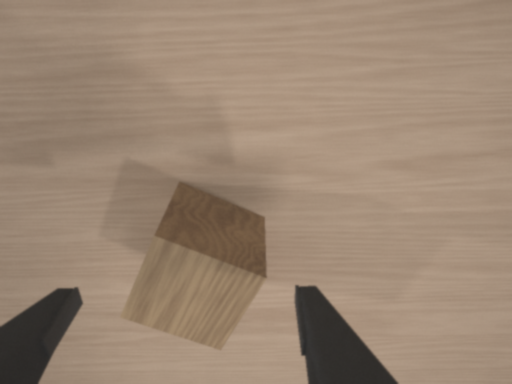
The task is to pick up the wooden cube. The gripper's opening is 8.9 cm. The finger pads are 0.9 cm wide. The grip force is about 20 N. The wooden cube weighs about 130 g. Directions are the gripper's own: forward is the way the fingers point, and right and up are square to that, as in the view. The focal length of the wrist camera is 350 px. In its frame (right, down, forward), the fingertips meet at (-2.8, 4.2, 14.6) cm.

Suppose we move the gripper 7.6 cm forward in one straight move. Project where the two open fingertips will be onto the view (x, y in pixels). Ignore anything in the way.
(137, 205) and (283, 203)

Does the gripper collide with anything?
No.

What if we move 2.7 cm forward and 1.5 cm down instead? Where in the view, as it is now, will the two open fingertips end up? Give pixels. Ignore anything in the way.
(112, 278) and (288, 276)

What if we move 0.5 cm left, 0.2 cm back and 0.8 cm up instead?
(60, 283) and (282, 281)

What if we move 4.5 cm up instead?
(50, 199) and (298, 196)
